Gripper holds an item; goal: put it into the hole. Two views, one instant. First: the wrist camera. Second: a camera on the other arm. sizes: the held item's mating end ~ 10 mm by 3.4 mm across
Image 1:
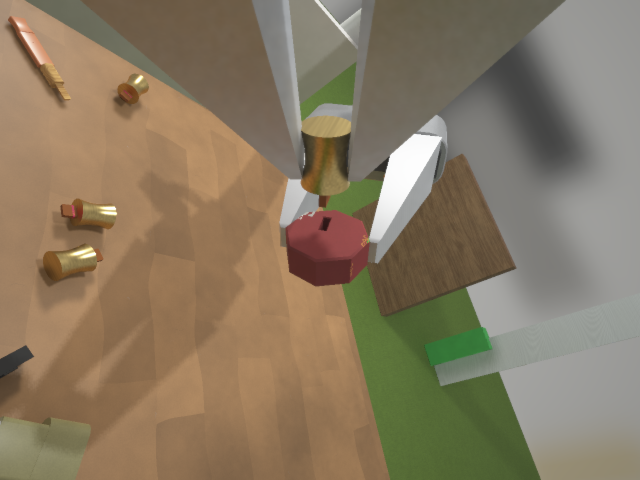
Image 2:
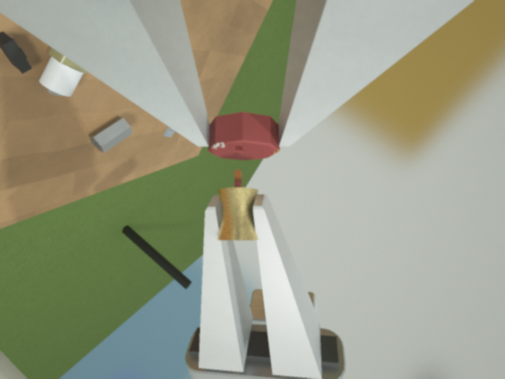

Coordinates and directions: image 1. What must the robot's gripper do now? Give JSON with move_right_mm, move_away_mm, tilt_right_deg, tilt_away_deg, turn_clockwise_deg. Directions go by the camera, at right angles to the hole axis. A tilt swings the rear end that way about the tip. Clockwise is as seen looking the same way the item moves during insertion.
{"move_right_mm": 0.2, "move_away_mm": 0.0, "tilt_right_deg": 0, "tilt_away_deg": 0, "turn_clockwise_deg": 0}
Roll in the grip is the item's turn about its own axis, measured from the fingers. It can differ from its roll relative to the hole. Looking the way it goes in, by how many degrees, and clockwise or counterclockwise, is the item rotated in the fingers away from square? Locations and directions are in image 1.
It's rotated 11° clockwise away from square.
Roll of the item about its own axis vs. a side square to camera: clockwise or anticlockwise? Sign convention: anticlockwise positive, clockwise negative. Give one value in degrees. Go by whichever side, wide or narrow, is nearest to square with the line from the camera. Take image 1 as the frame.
-13
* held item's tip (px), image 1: (324, 201)
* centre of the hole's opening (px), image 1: (324, 223)
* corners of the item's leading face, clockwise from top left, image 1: (323, 196), (330, 197), (325, 207), (318, 206)
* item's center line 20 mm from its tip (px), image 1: (325, 163)
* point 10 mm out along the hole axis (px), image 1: (325, 206)
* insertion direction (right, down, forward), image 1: [-0.01, 0.78, 0.62]
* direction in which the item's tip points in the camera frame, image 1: [-0.01, 0.78, 0.62]
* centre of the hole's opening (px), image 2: (238, 149)
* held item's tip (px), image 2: (238, 171)
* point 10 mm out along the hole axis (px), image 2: (238, 166)
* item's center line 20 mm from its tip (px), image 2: (238, 207)
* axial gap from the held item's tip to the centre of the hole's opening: 12.6 mm
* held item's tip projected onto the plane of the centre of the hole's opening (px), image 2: (238, 149)
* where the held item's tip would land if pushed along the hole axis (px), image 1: (324, 223)
